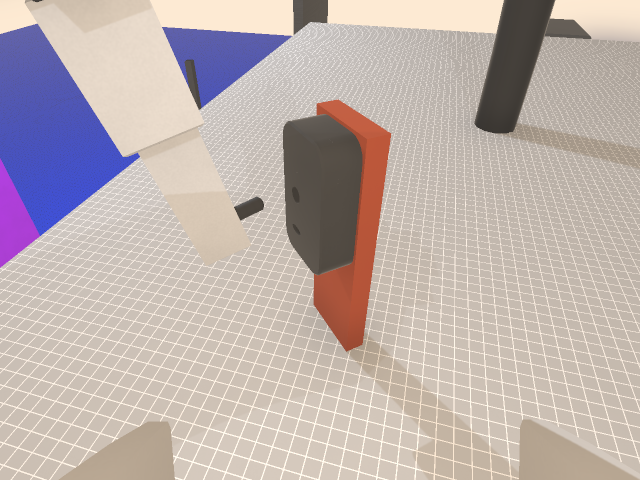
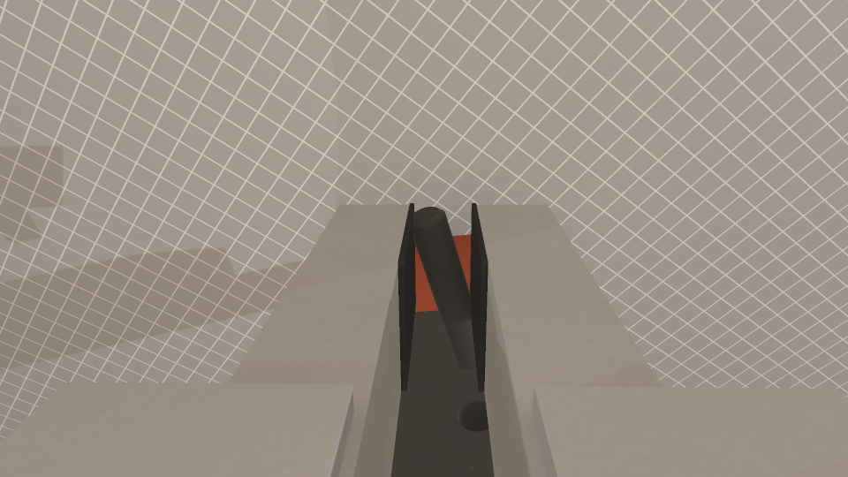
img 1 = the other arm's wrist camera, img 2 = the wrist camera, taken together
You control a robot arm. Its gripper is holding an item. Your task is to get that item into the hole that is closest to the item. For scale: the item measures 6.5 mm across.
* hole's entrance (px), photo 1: [295, 194]
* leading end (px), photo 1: [261, 202]
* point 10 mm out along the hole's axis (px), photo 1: [275, 200]
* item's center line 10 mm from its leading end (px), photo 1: [242, 211]
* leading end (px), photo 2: [473, 360]
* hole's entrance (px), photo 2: [476, 415]
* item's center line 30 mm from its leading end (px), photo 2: [430, 229]
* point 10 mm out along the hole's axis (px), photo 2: [474, 382]
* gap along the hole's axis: 17.1 mm
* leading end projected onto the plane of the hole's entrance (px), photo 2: [477, 418]
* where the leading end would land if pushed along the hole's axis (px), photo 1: [295, 193]

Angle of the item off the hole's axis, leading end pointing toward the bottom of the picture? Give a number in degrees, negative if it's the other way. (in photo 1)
-9.6

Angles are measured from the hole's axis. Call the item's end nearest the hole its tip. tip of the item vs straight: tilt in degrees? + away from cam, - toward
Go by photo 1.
+6.5°

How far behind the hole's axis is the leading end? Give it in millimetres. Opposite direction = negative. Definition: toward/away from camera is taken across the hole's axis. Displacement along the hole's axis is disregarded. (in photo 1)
-0.5
